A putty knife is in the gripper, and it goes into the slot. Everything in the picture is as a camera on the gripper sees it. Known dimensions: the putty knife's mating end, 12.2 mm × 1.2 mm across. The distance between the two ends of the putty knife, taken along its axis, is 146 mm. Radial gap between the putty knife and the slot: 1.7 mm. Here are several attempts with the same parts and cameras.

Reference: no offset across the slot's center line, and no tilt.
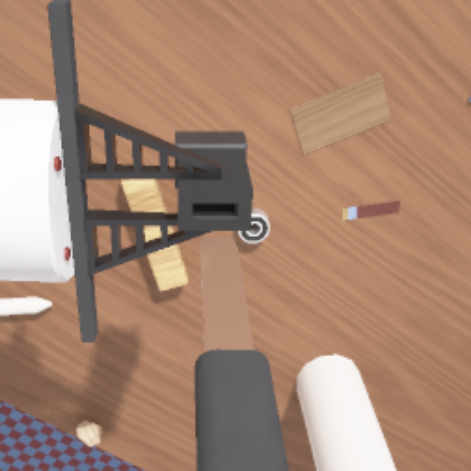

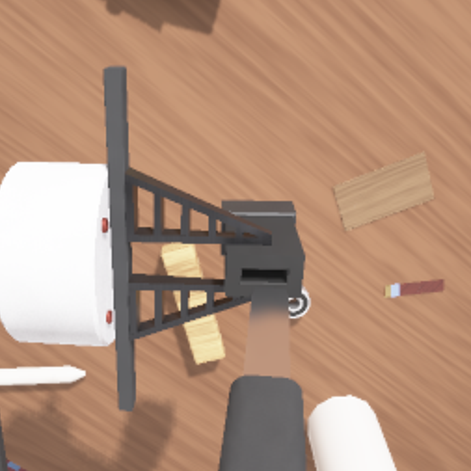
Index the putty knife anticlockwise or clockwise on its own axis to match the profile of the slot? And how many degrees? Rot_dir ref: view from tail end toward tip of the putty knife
0°

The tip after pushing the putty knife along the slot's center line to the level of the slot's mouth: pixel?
(269, 285)

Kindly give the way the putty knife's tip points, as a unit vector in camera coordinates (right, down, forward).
[0.15, -0.46, 0.87]

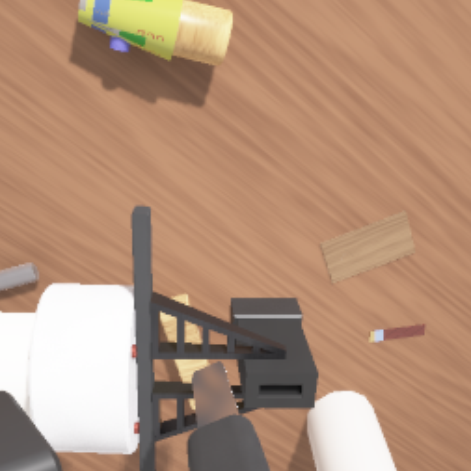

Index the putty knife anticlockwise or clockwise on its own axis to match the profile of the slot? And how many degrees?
clockwise, 23°

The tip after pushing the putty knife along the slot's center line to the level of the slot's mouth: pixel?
(206, 362)

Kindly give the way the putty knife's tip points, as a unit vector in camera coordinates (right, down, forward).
[-0.01, -0.25, 0.97]

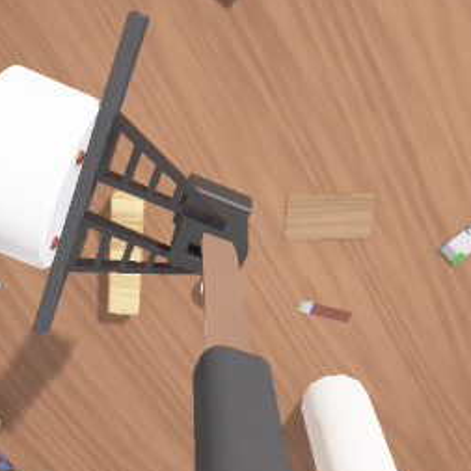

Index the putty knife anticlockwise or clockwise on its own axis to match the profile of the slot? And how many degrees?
clockwise, 1°

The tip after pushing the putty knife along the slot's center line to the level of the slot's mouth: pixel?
(219, 217)

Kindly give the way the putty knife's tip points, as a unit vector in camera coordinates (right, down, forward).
[0.01, -0.58, 0.81]

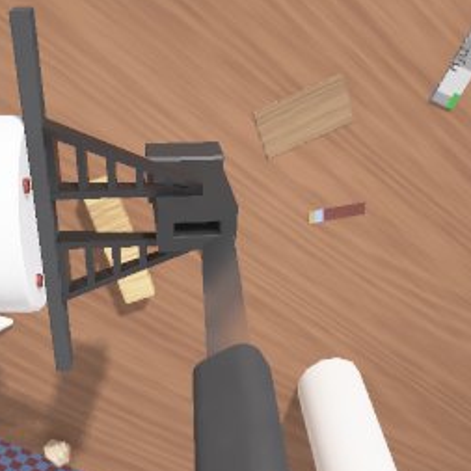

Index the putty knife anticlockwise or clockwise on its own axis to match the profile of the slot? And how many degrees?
clockwise, 32°

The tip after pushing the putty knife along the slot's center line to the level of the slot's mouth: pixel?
(215, 231)

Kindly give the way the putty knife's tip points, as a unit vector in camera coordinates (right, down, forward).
[0.01, -0.58, 0.81]

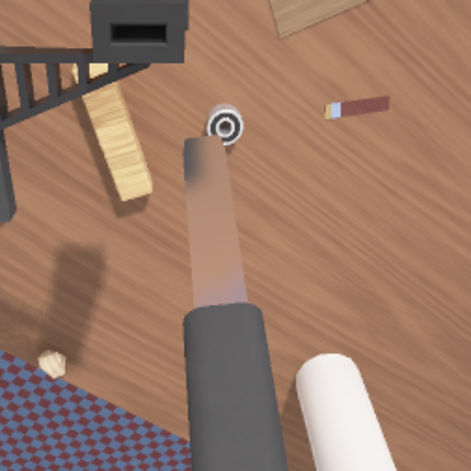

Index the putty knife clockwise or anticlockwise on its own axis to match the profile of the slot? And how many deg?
clockwise, 7°

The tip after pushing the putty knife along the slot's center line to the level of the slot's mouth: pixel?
(201, 121)

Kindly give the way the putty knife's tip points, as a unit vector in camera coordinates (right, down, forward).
[-0.03, -0.78, 0.63]

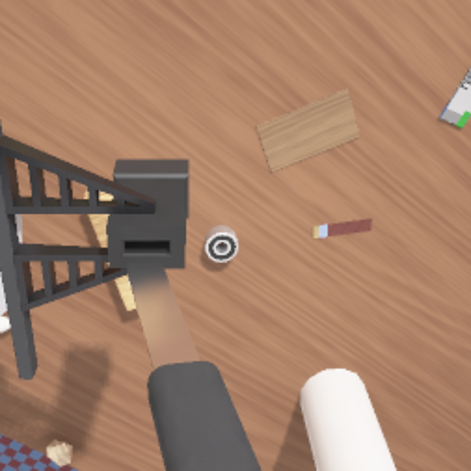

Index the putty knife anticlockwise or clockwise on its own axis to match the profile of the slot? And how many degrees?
0°

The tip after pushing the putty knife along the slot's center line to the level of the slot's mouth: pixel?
(143, 254)

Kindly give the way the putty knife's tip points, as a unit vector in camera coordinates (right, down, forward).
[-0.17, -0.53, 0.83]

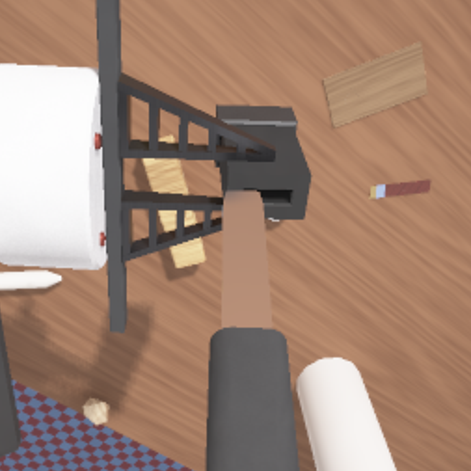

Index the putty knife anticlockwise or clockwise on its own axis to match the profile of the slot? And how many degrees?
clockwise, 2°

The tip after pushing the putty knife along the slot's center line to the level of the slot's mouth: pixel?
(241, 182)

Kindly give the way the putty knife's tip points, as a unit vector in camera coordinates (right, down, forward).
[0.06, -0.68, 0.73]
